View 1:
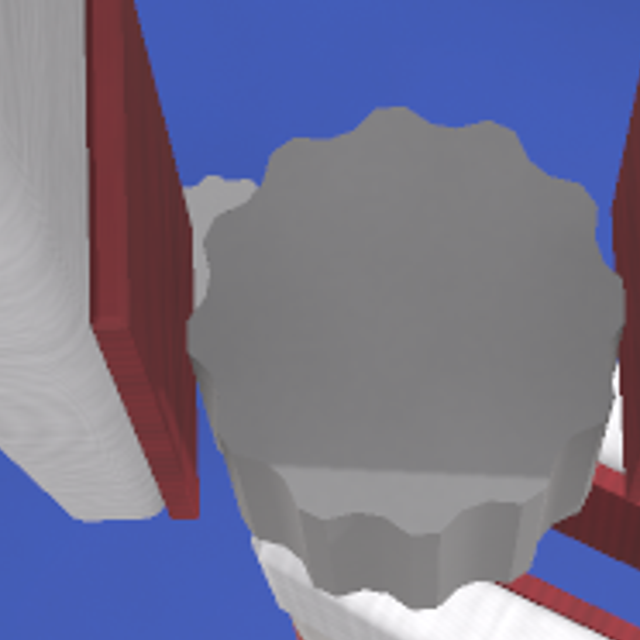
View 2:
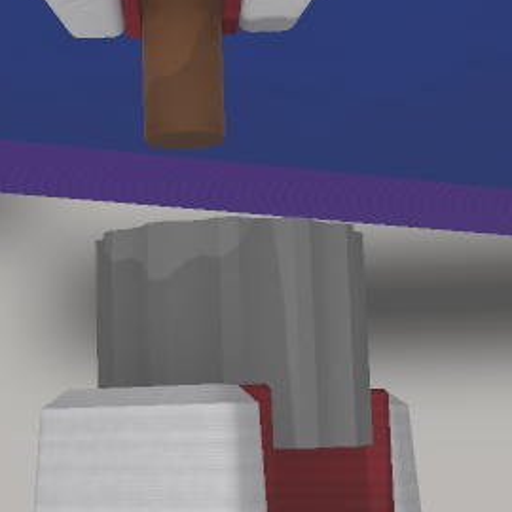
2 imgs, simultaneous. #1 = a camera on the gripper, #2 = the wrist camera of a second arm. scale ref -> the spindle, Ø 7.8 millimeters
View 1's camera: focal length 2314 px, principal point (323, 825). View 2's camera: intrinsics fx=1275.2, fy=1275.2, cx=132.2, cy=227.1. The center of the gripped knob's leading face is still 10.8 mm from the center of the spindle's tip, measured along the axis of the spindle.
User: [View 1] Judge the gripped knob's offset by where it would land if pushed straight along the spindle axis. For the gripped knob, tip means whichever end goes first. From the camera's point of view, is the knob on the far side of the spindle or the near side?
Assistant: The near side

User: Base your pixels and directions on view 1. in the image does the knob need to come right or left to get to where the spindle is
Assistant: left

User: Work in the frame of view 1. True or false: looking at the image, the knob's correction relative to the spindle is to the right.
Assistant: False

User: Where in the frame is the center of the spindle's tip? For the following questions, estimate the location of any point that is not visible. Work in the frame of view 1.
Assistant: (331, 371)

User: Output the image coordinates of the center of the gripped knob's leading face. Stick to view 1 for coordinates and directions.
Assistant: (409, 420)

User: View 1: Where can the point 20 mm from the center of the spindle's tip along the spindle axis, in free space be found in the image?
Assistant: (318, 262)

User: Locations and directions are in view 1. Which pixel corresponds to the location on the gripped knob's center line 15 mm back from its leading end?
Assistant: (407, 340)

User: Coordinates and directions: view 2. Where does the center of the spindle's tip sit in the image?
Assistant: (184, 140)

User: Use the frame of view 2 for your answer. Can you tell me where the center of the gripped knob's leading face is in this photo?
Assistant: (227, 238)

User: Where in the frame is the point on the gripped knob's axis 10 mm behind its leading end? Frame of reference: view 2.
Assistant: (231, 349)

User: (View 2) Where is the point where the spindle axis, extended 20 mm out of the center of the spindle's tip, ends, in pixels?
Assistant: (190, 346)

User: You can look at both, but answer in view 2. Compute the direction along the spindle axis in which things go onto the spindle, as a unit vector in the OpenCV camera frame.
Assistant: [-0.02, -0.99, 0.16]

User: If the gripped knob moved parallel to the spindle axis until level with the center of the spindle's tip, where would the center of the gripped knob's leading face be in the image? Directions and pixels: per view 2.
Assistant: (224, 120)

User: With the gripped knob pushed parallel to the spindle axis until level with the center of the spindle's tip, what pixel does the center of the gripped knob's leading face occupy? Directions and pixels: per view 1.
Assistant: (409, 469)

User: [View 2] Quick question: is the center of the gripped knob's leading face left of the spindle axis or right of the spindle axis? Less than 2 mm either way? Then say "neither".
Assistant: Right
